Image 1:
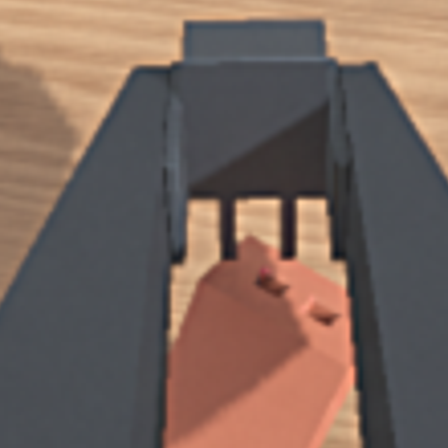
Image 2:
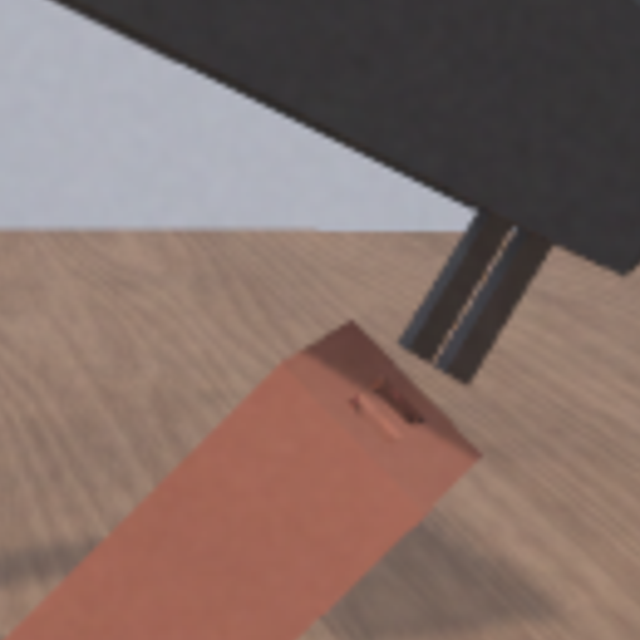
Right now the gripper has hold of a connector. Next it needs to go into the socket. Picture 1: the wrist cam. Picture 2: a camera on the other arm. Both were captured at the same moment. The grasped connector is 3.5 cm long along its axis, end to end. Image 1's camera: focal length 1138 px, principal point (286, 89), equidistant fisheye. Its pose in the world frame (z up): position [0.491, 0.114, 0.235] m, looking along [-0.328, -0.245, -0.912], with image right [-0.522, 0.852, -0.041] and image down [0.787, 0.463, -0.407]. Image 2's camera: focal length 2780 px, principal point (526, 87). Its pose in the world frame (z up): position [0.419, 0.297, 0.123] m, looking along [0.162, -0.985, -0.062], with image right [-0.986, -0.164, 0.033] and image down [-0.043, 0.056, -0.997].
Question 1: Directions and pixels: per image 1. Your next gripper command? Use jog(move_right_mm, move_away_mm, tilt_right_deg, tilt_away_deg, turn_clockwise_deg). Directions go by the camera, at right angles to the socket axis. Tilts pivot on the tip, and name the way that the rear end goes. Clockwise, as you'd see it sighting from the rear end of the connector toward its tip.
jog(7.1, -1.2, 17, 12, 29)
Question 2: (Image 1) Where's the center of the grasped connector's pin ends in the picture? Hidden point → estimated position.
(258, 254)
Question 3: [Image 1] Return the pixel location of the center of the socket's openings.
(296, 296)
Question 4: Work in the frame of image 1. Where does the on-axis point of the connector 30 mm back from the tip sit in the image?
(254, 70)
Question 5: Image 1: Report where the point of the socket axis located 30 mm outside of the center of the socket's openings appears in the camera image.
(377, 114)
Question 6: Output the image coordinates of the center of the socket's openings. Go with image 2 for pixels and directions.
(387, 411)
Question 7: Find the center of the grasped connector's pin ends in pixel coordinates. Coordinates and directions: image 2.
(431, 365)
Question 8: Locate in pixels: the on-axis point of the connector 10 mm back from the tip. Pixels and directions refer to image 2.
(497, 257)
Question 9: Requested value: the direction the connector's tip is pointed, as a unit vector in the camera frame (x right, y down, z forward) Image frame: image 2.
[-0.52, 0.85, -0.11]
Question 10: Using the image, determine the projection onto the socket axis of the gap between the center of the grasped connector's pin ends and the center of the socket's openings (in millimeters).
3.2 mm
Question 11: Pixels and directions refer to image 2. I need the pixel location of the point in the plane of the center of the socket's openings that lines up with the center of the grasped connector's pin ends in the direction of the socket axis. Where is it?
(403, 392)
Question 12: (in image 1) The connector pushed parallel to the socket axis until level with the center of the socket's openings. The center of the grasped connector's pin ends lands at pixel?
(250, 271)
